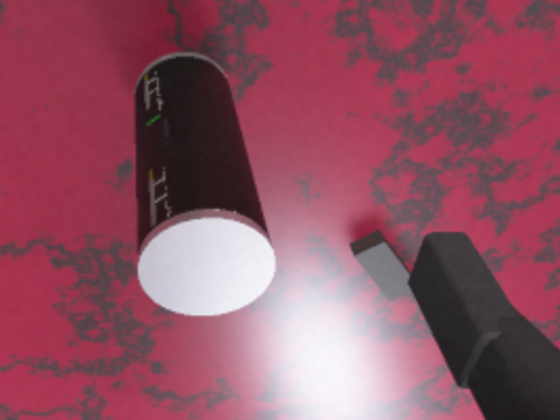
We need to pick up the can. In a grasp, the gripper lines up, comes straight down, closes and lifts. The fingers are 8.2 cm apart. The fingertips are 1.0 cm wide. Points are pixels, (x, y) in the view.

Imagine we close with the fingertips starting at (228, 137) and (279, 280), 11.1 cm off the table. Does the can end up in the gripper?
No.
